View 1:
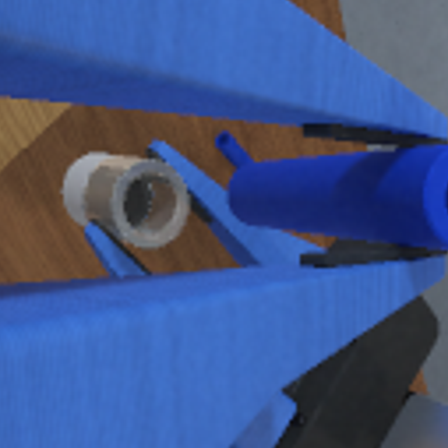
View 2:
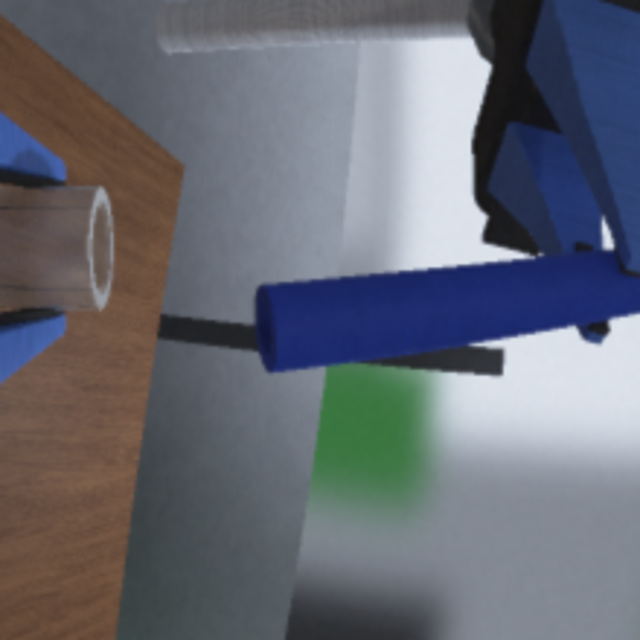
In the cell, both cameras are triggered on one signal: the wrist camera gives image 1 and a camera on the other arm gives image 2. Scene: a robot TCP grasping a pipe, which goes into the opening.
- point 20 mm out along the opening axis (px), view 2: [211, 247]

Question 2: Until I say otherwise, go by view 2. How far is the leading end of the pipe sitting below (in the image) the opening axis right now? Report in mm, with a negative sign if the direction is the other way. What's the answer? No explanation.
+14.1

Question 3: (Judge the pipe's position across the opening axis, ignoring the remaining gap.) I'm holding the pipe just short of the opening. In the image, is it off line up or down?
down
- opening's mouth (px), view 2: [102, 247]
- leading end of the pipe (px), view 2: [264, 329]
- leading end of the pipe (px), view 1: [256, 194]

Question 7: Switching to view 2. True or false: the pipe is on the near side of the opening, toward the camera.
True

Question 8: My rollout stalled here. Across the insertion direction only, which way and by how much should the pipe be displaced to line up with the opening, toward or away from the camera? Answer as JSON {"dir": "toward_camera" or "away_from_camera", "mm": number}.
{"dir": "away_from_camera", "mm": 7.8}

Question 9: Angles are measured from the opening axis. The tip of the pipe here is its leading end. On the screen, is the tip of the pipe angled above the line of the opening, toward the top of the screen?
No

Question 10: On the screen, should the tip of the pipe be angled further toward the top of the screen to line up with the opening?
Yes
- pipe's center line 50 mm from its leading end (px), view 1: [341, 195]
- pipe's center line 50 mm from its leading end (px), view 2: [512, 298]
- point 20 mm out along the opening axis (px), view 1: [182, 211]

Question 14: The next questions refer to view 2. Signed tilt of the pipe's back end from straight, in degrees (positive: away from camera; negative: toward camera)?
+11°

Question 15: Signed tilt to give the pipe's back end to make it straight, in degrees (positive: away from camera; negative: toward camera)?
-11°
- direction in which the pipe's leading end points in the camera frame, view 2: [-0.98, 0.08, -0.20]
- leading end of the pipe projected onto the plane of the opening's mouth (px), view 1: [203, 185]
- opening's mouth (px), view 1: [151, 204]
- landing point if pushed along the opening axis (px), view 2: [92, 327]
